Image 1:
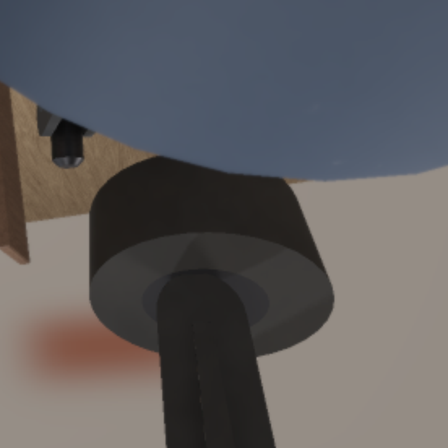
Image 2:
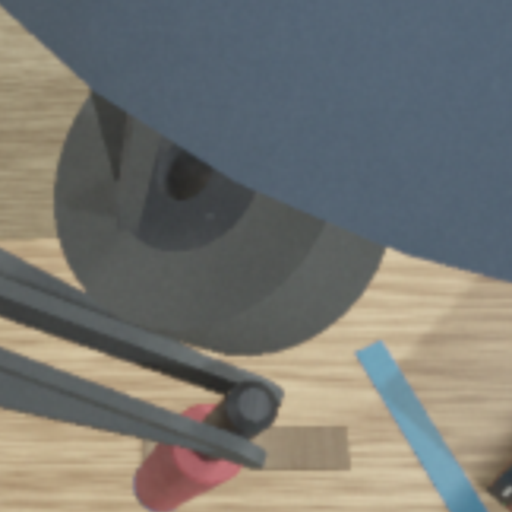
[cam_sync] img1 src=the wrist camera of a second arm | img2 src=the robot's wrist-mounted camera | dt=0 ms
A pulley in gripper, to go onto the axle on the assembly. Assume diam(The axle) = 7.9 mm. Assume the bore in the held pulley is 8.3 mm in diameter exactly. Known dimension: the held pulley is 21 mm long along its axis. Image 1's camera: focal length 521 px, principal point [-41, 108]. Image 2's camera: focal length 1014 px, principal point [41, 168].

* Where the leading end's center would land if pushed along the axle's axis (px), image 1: [180, 157]
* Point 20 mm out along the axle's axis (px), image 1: [73, 250]
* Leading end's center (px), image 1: [188, 219]
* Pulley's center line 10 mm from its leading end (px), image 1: [194, 257]
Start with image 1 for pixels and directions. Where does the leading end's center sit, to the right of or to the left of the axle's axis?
Right
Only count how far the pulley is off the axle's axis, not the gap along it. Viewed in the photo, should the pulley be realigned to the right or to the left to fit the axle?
Left
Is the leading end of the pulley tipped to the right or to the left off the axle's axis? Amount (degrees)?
1.3 degrees right
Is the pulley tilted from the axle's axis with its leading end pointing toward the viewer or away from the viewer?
Away
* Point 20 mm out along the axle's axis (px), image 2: [281, 381]
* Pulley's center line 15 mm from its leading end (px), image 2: [204, 182]
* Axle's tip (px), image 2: [254, 404]
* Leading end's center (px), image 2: [251, 212]
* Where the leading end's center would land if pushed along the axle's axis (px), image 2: [236, 241]
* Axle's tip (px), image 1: [68, 166]
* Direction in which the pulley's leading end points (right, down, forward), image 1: [0.19, -0.62, 0.76]
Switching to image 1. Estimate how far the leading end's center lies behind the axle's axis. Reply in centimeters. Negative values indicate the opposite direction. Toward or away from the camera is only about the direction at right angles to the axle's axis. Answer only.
-0.2
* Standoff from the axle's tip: 1.4 cm
